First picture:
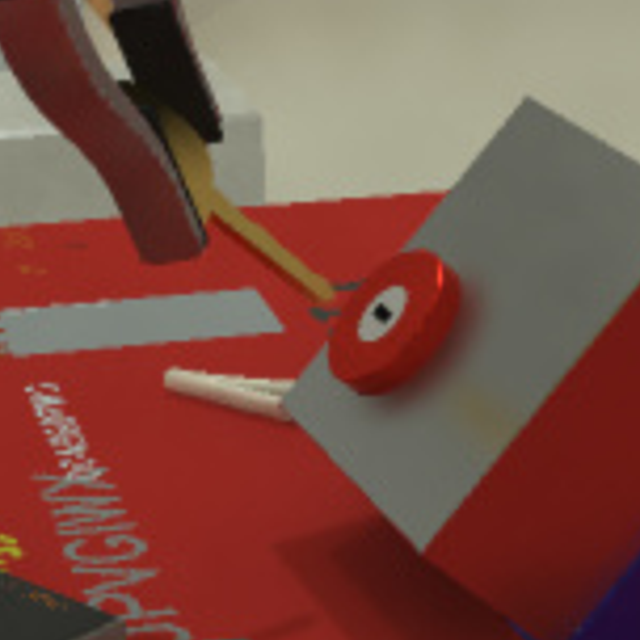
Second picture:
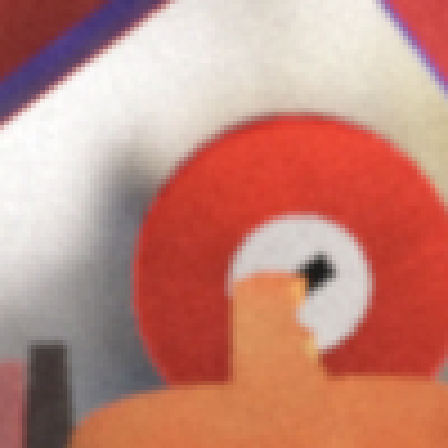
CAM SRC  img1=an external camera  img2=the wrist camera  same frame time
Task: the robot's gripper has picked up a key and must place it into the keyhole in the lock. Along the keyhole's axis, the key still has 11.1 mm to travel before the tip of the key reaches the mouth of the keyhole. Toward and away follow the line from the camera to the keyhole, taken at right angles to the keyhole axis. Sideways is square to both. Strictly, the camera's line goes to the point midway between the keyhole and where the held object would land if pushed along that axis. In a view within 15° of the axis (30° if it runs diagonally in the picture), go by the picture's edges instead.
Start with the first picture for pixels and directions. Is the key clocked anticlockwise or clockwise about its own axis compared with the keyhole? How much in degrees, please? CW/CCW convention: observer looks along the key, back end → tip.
clockwise, 33°
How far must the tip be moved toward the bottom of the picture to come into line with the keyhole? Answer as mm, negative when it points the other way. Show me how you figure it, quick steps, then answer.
Tip at (330, 299), keyhole at (382, 313)
Gap along the axis ≈ 11.1 mm
Pushed straight in, it lands at (371, 331)
Its miss has a component of 20.4 px toward the bottom of the picture
Scale that way ≈ 5.33 px/mm
Offset = 20.4 / 5.33 = 3.8 mm
Final answer: -3.8
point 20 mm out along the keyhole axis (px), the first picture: (307, 255)
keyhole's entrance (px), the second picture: (300, 284)
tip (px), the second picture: (270, 284)
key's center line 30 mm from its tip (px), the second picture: (280, 390)
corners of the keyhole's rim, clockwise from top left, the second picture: (260, 295), (321, 250), (339, 273), (278, 318)
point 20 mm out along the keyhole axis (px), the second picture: (314, 338)
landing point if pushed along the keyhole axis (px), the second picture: (265, 257)
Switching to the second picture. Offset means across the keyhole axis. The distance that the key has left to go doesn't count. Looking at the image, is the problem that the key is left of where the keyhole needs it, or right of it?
It's left of it.
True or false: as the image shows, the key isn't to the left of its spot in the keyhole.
False
